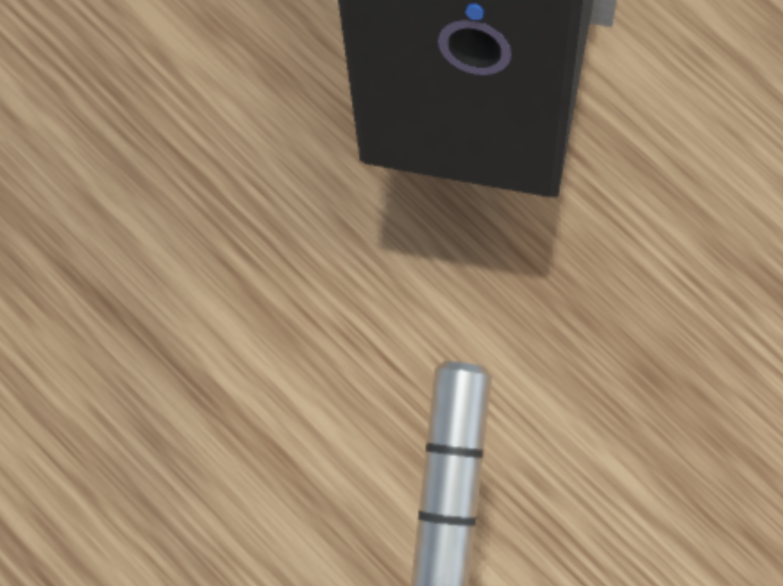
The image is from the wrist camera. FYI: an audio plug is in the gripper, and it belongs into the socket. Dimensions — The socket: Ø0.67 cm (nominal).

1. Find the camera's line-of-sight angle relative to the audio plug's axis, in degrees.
88
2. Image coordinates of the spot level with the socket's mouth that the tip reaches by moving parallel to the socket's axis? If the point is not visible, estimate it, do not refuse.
(526, 49)
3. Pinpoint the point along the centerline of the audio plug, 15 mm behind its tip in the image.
(449, 499)
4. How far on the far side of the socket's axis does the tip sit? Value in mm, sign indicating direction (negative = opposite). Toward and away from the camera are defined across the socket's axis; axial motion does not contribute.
-2
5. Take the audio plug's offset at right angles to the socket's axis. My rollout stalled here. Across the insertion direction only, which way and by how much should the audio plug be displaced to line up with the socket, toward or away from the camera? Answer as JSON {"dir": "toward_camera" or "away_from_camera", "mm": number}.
{"dir": "away_from_camera", "mm": 2}
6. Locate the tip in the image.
(464, 363)
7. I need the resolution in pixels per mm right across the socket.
8.4
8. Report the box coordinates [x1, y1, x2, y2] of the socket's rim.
[447, 27, 501, 67]
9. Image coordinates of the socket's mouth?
(474, 48)
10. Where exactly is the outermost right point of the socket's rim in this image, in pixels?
(501, 55)
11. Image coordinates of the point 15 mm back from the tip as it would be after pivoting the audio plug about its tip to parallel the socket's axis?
(439, 489)
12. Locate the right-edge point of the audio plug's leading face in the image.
(484, 366)
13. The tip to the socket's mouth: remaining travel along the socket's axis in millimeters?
43 mm
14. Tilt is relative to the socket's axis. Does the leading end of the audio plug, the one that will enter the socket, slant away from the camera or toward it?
toward
